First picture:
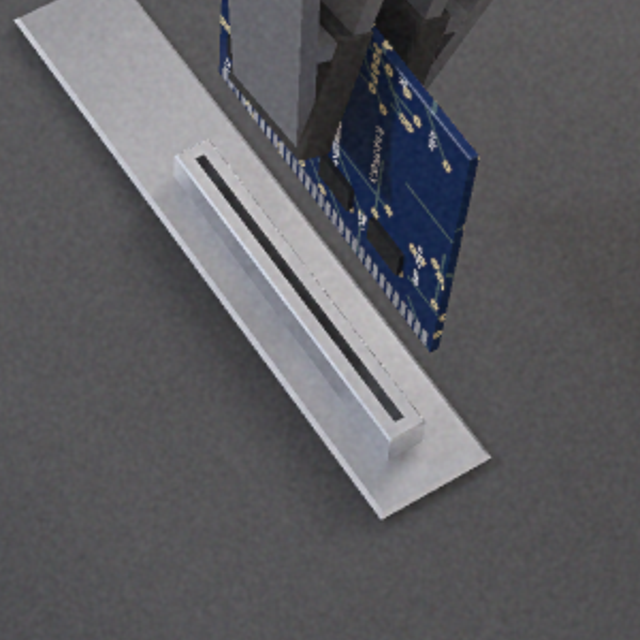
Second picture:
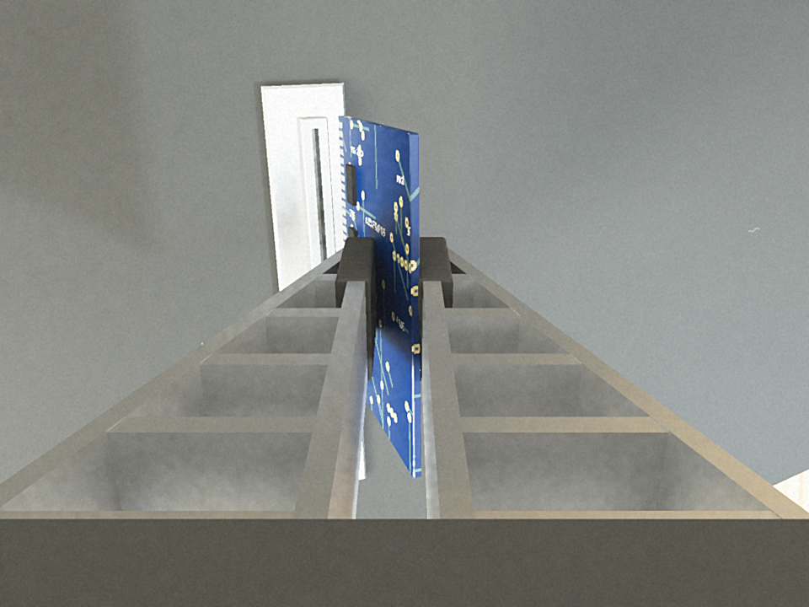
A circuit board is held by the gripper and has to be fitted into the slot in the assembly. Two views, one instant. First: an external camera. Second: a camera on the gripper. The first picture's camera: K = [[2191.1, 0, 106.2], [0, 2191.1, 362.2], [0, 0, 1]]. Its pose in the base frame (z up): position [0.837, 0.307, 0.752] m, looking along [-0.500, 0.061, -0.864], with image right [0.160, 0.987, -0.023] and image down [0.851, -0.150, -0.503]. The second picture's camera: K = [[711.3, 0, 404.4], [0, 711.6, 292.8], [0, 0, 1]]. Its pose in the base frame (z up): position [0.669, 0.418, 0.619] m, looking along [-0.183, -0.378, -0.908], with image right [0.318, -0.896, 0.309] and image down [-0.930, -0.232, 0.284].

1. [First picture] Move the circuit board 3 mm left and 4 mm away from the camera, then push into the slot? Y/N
Yes. It's already straight, so go ahead.
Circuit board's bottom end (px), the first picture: (324, 205)
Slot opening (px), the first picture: (295, 283)
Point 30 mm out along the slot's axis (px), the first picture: (305, 185)
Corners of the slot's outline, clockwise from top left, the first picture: (196, 161), (206, 156), (401, 413), (392, 419)
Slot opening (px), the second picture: (323, 244)
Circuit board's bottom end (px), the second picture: (346, 251)
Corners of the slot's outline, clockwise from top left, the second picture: (311, 131), (318, 130), (333, 346), (326, 347)
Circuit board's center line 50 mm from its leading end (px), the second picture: (412, 315)
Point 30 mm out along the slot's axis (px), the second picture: (348, 271)
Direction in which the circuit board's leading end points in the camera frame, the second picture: [-0.31, -0.28, 0.91]
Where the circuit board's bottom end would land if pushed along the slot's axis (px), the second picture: (321, 226)
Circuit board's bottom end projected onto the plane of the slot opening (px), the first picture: (313, 304)
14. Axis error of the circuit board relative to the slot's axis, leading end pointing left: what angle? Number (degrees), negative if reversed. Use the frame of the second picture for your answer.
0.0
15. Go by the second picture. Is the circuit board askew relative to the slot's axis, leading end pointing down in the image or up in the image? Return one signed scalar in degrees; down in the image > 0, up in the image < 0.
0.0
